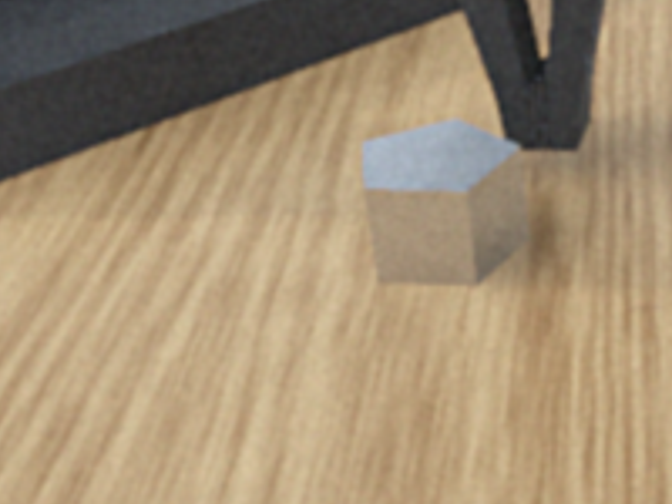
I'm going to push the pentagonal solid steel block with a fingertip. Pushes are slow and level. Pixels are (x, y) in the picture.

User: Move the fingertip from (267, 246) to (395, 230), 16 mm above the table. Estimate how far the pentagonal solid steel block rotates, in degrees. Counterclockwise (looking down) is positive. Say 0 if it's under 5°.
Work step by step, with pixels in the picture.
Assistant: In the picture, it goes mostly right.
The center of mass is at (439, 203). Projected to the push's height, it's at (438, 195).
The push's line passes below the center of mass.
Pushing right, below the center of mass, turns it counterclockwise.
Answer: 31
